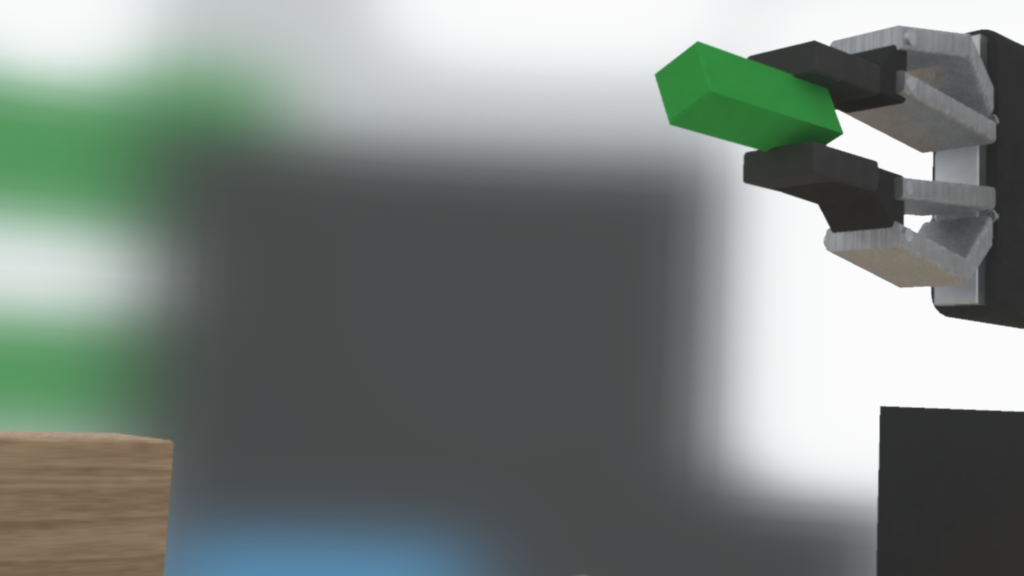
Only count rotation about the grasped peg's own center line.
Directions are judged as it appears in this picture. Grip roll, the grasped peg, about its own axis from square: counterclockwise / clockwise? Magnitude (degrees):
23° counterclockwise
